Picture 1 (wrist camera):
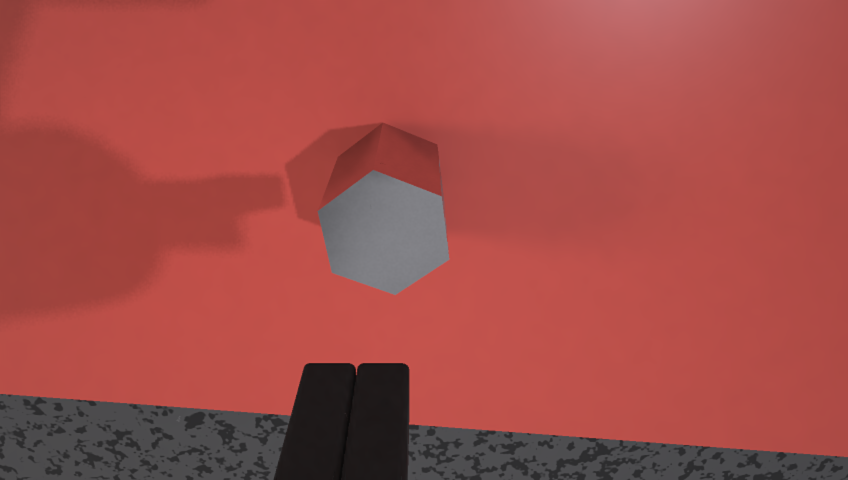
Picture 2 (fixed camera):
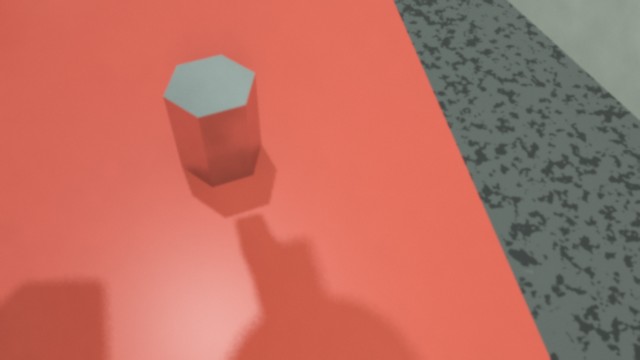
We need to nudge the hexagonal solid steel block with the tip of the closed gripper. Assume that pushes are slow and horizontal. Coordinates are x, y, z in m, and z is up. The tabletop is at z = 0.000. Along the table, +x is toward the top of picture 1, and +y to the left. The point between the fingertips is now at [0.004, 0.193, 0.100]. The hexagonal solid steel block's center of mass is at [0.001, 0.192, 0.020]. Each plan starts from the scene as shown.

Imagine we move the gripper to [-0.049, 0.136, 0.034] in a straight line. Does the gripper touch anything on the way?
No

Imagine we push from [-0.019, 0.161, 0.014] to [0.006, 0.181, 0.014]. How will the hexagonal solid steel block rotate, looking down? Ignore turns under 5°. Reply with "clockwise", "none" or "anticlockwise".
anticlockwise

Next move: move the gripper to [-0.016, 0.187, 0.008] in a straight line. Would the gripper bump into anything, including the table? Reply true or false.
true
